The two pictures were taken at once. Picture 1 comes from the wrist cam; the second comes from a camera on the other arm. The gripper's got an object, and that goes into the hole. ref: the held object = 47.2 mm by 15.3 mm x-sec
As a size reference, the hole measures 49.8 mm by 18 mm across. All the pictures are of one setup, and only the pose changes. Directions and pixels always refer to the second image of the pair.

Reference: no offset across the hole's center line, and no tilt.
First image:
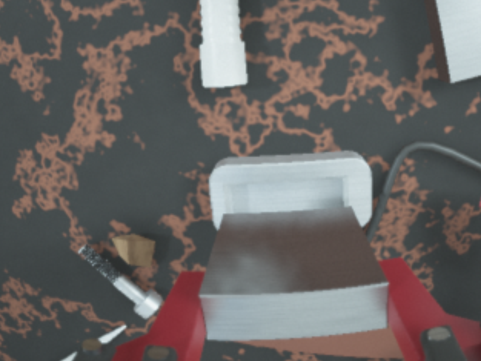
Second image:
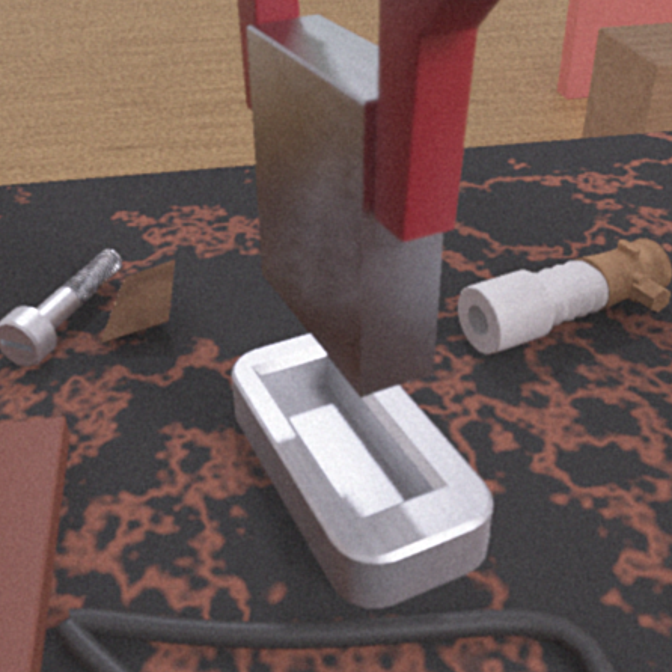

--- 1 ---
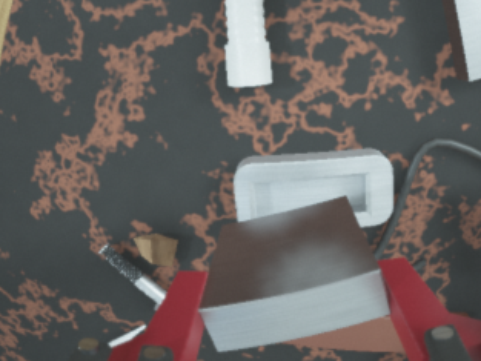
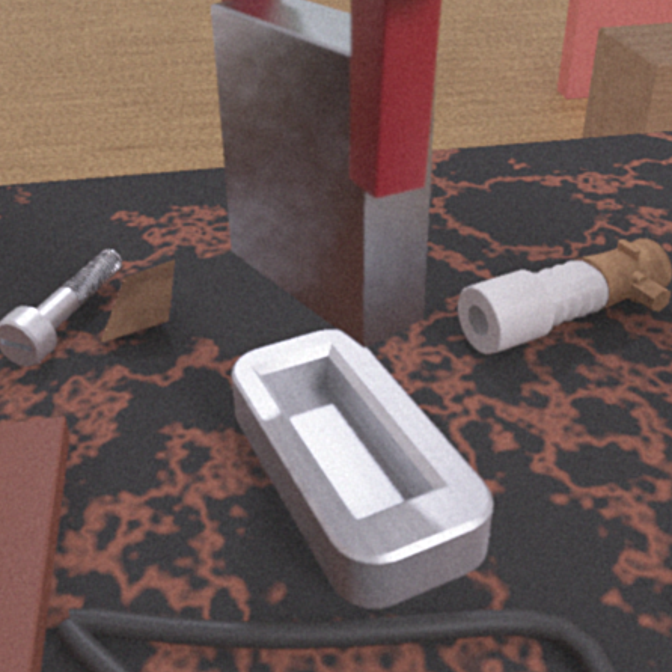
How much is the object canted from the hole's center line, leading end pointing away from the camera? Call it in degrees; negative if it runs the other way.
0
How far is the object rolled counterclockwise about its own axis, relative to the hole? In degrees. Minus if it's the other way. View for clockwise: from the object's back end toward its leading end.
12
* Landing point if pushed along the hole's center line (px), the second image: (322, 392)

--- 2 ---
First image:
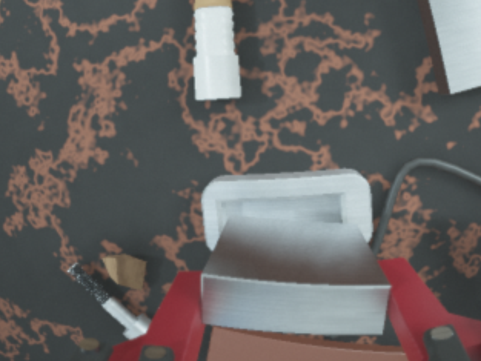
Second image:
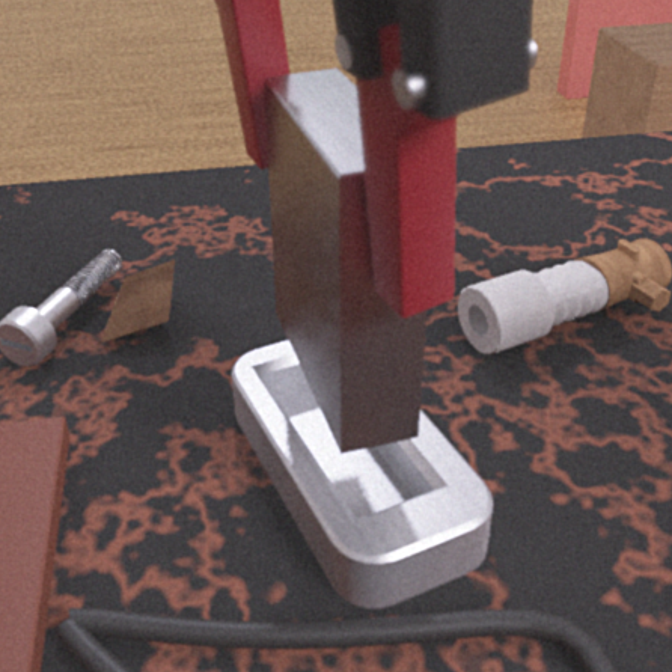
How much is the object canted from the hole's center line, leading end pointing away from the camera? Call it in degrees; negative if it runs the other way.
0
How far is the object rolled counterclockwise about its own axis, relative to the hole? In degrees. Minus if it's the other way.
-9
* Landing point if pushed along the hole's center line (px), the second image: (340, 432)

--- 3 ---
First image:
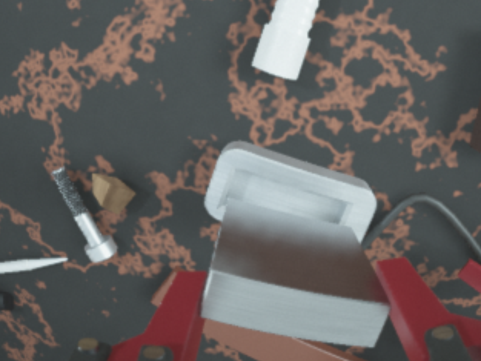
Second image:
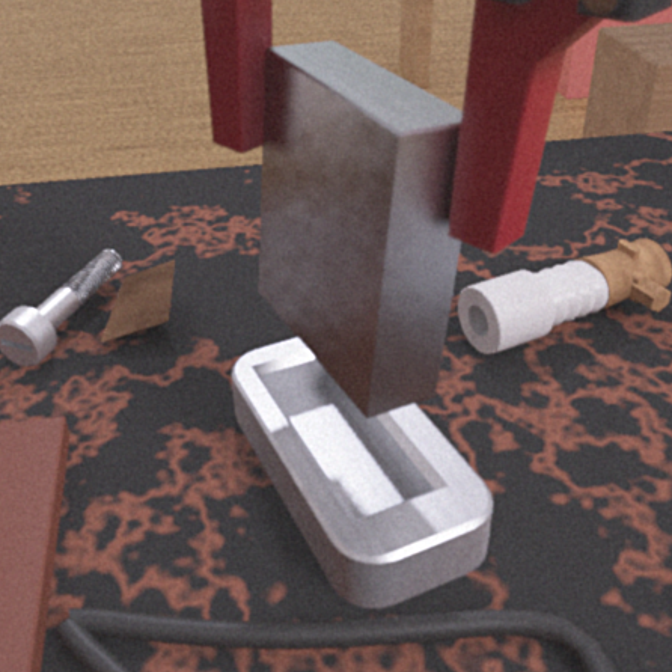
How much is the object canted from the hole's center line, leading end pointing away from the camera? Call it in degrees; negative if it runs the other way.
-1
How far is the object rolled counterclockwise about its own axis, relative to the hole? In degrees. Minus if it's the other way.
3
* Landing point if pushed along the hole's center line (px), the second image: (339, 419)

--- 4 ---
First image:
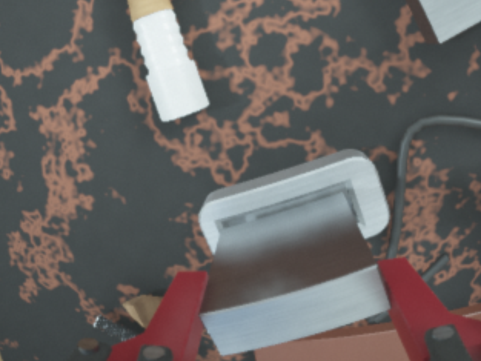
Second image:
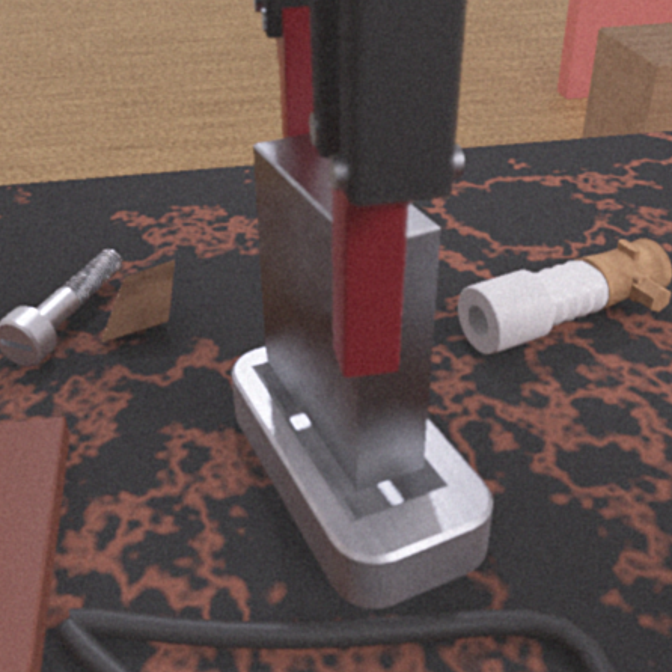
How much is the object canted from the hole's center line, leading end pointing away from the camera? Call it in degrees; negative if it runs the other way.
0
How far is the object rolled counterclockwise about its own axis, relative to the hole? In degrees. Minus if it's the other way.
0
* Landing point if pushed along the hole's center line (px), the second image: (338, 416)
